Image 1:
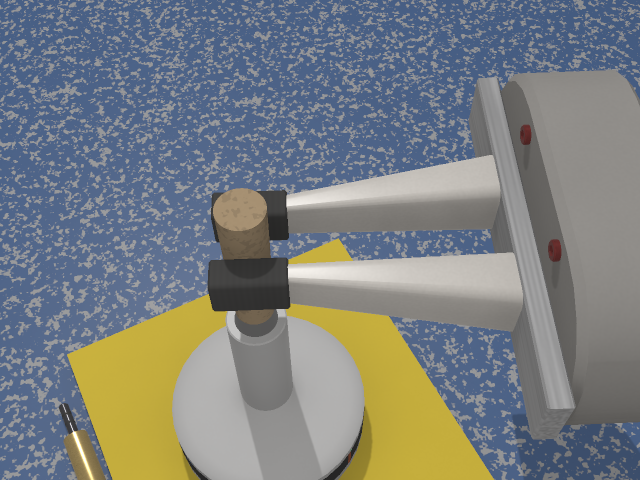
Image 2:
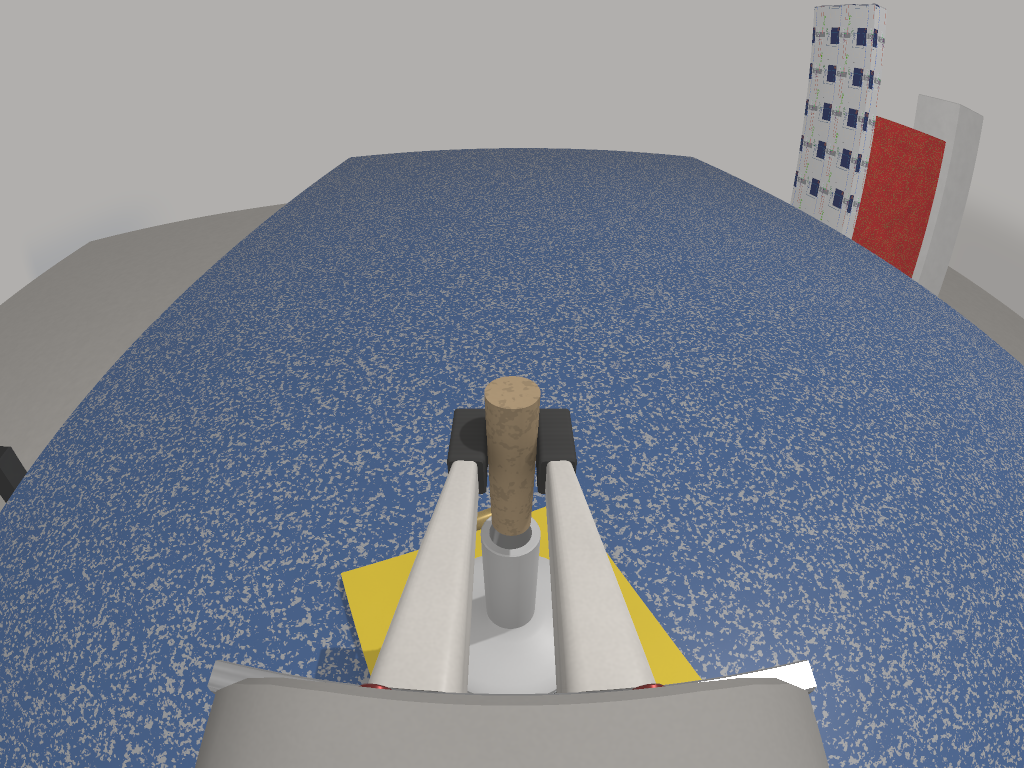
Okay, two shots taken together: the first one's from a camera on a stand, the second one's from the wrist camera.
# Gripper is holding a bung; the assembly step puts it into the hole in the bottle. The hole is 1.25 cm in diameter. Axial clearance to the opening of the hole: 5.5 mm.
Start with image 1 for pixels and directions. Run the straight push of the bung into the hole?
Yes. It's lined up and straight, so guide it straight in.
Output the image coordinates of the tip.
(254, 307)
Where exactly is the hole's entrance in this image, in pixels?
(256, 317)
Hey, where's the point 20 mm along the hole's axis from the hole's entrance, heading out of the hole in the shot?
(250, 280)
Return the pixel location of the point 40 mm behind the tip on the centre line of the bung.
(241, 222)
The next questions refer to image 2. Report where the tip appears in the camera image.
(511, 520)
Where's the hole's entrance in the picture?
(510, 532)
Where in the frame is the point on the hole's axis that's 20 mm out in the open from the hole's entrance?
(510, 485)
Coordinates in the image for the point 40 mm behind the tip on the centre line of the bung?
(512, 409)
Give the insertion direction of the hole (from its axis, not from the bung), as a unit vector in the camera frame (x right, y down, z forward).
[0.00, 0.82, 0.58]
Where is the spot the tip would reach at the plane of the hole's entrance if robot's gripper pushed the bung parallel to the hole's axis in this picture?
(511, 532)
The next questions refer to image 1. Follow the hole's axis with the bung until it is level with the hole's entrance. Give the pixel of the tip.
(256, 317)
